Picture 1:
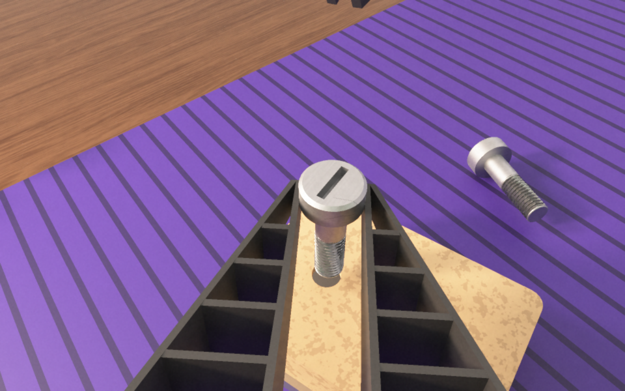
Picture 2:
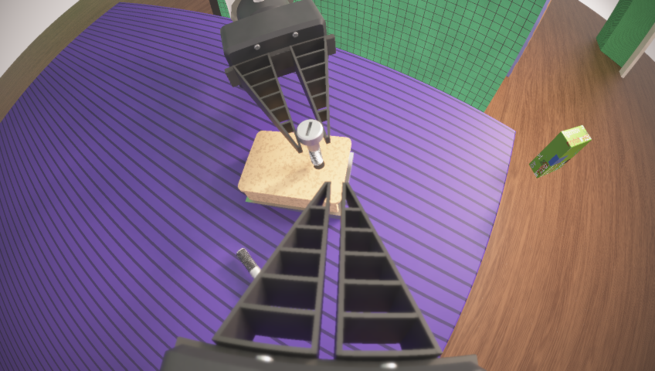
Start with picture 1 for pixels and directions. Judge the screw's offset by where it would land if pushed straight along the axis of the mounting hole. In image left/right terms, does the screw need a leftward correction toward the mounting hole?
Yes

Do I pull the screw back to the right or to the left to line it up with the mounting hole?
left
